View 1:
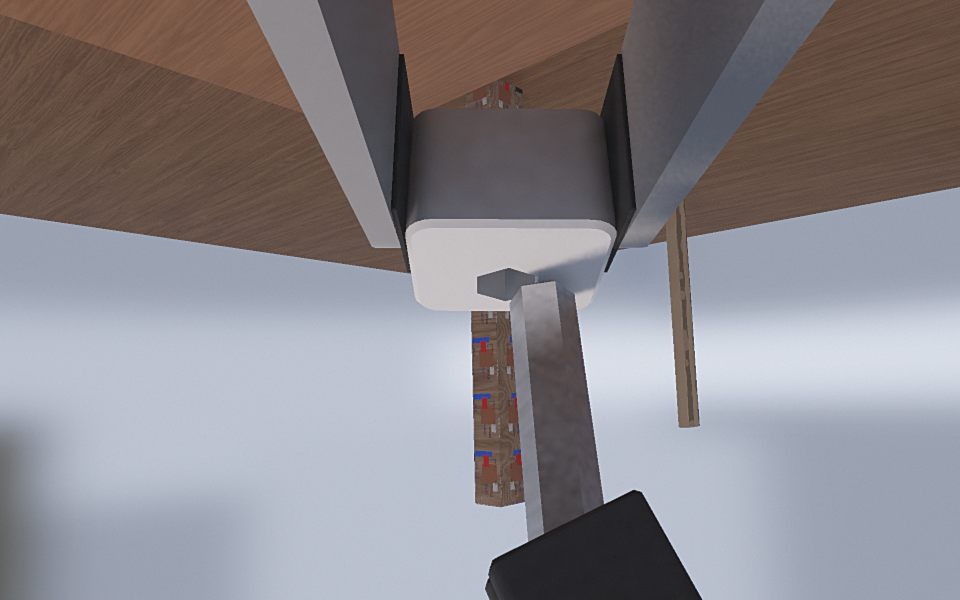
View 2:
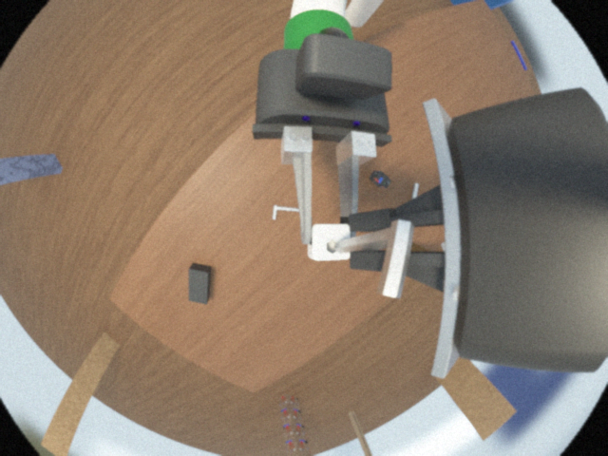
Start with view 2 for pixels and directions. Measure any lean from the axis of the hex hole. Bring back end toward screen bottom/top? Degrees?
Toward screen bottom, 5°
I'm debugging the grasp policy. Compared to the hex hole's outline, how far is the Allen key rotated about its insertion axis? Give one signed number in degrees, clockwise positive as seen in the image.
18°
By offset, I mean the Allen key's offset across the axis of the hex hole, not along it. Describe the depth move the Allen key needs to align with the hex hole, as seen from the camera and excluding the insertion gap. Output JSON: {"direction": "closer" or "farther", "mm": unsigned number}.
{"direction": "closer", "mm": 4.7}
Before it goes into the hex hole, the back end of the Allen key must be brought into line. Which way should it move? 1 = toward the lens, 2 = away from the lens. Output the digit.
1
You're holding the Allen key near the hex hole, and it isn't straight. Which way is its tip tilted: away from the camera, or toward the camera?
toward
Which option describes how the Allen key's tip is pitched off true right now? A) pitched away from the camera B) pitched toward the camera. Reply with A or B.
B
